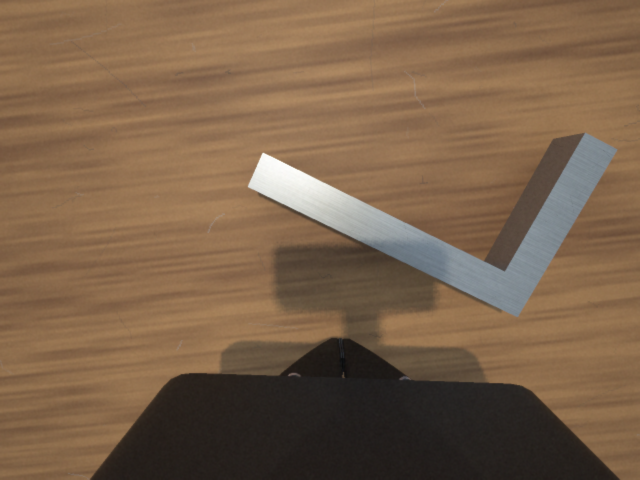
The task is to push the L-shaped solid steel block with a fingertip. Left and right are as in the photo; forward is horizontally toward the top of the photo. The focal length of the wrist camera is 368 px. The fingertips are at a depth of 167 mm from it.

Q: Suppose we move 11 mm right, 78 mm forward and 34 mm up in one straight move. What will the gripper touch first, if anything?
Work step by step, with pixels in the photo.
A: Path of the gripper's tip: (340, 345) to (380, 167)
Height above the table: 4 mm to 38 mm
Nothing is in the way.
Answer: Nothing
